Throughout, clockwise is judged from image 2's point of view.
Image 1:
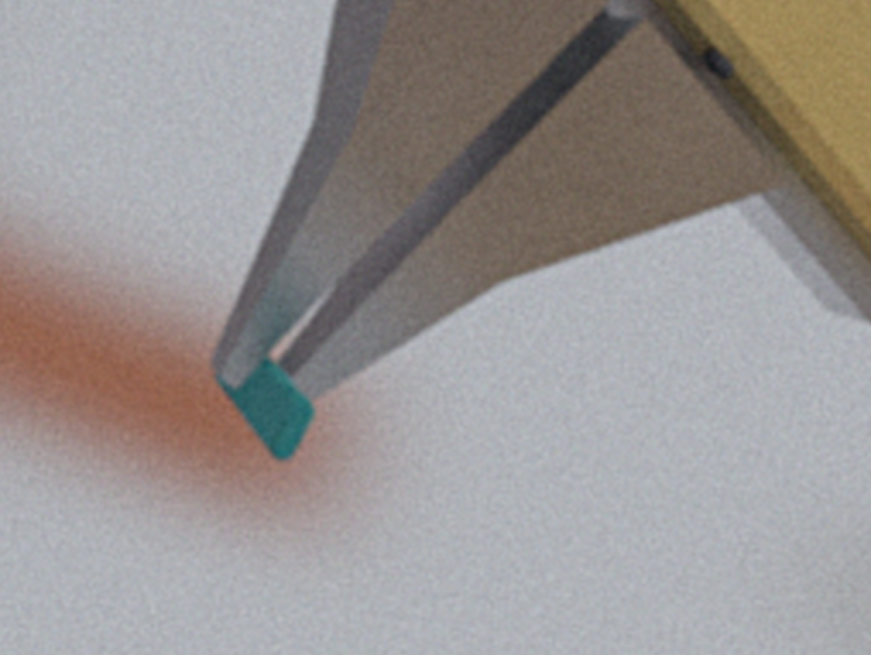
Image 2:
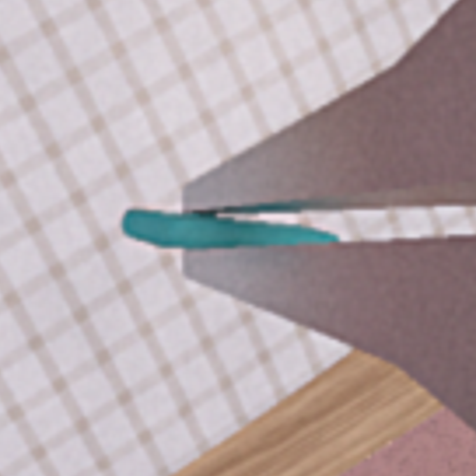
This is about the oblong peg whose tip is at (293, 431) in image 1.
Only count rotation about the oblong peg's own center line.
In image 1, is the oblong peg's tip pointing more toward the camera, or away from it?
Toward
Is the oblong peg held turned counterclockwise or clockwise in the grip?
Clockwise
